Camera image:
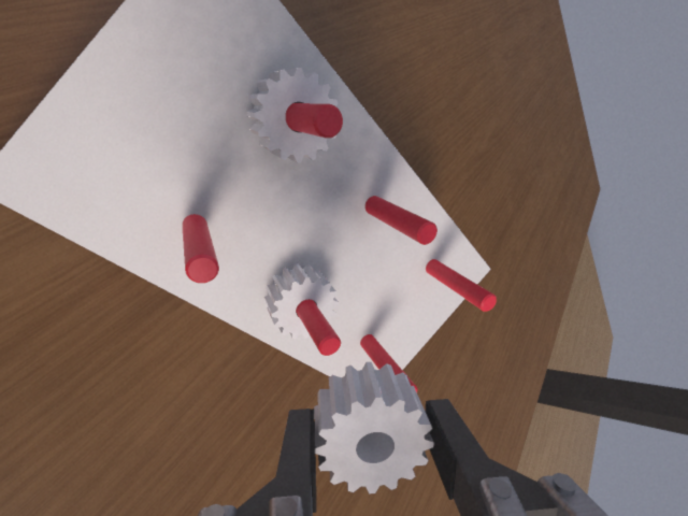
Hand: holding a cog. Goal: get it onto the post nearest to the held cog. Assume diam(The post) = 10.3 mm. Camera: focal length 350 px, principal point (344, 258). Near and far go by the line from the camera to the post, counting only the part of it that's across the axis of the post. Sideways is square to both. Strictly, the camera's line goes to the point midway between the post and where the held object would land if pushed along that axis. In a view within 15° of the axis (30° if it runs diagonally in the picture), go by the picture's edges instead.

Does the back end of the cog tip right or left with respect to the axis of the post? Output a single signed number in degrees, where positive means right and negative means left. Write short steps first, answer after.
Leading end at (366, 406)
10 mm back along its center line: (371, 428)
If it were straight, that would be at (380, 429)
The difference has a component of 7.8 px left
At about 3.28 px/mm, that's 7.8 / 3.28 = 2.4 mm
Its back end leans asin(2.4 / 10) = 14° that way, so its leading end points right
=> -14
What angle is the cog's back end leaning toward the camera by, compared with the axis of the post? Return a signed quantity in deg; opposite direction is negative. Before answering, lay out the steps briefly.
Leading end at (366, 406)
10 mm back along its center line: (371, 428)
If it were straight, that would be at (380, 429)
The difference has a component of 4.7 px toward the camera
At about 1.93 px/mm, that's 4.7 / 1.93 = 2.4 mm
Its back end leans asin(2.4 / 10) = 14° that way, so its leading end points away from the camera
=> 14
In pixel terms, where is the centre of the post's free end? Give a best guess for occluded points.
(330, 346)
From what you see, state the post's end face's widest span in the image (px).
20
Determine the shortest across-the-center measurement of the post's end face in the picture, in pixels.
15
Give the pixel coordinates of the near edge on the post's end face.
(326, 340)
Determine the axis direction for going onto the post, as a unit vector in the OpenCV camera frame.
[-0.41, -0.38, 0.83]
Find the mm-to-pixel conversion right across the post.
2.4
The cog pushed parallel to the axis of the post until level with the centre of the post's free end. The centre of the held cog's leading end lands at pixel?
(328, 346)
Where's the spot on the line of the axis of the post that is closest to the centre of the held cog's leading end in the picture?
(369, 406)
